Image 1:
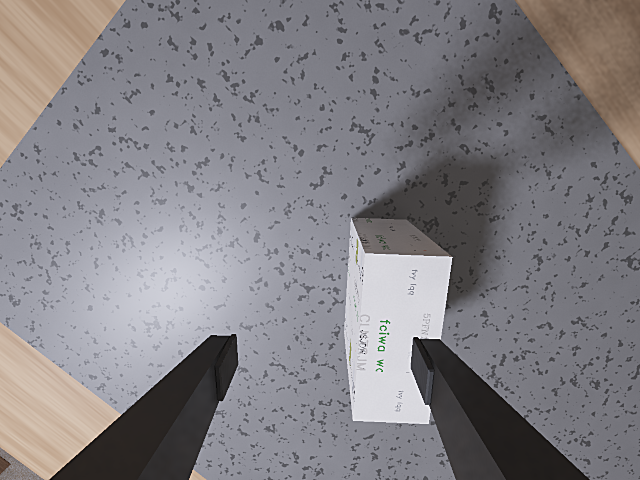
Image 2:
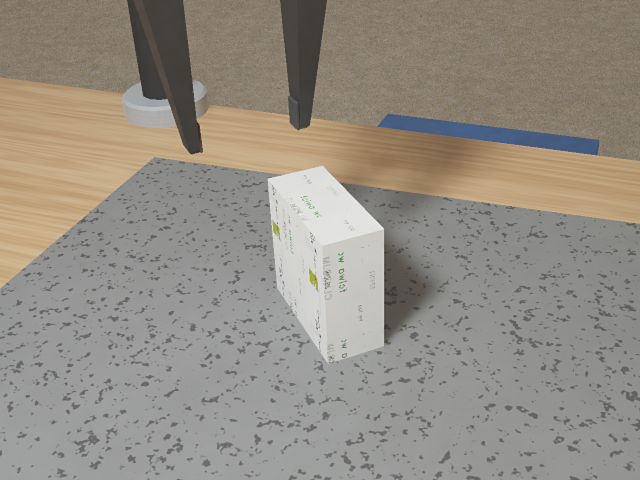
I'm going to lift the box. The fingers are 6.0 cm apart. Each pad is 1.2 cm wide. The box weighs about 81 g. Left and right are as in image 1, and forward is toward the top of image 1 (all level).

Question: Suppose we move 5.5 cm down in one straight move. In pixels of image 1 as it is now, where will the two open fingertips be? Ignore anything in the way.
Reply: (265, 287) and (384, 289)

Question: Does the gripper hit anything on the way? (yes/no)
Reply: yes
